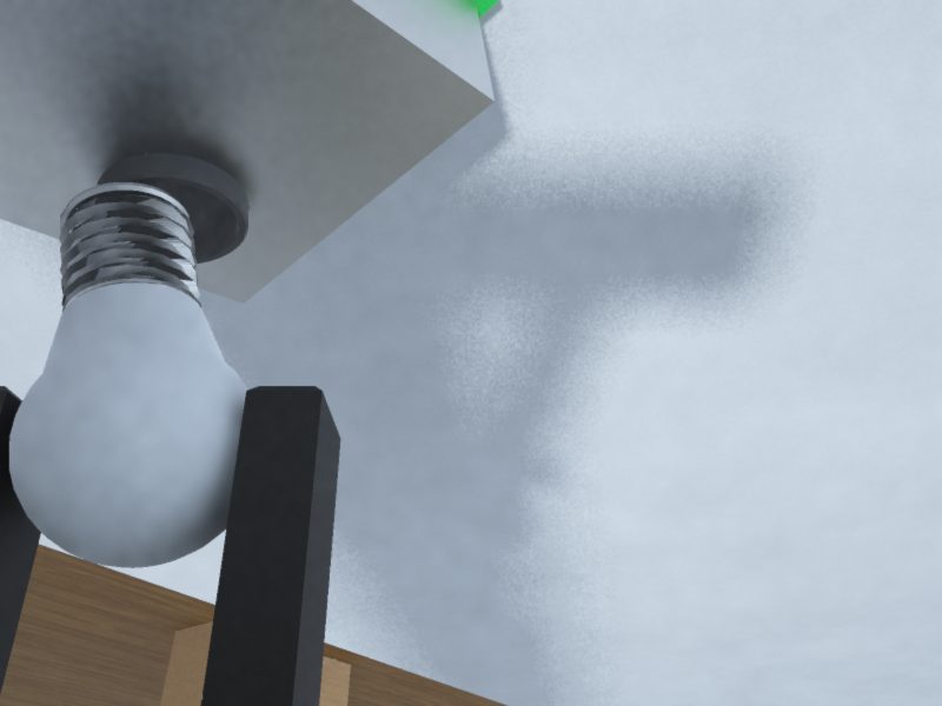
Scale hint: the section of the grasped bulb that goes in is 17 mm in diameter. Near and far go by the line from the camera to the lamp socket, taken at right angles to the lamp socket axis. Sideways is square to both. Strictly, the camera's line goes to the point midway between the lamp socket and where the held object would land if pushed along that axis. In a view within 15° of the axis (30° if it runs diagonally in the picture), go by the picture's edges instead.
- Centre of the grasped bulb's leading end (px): (127, 221)
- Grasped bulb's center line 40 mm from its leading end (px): (145, 488)
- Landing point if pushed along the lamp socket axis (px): (129, 205)

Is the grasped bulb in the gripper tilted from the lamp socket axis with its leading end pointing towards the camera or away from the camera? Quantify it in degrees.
Away, 4°
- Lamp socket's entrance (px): (173, 224)
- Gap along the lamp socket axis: 2.8 mm

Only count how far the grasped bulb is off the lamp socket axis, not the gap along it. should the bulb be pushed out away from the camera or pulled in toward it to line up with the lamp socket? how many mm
pushed out away from the camera, 3.1 mm

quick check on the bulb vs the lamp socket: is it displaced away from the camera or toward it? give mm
toward the camera, 3.1 mm

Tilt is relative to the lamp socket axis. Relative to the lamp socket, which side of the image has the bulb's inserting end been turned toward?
Left

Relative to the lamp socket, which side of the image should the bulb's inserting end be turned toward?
Right
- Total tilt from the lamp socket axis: 8°
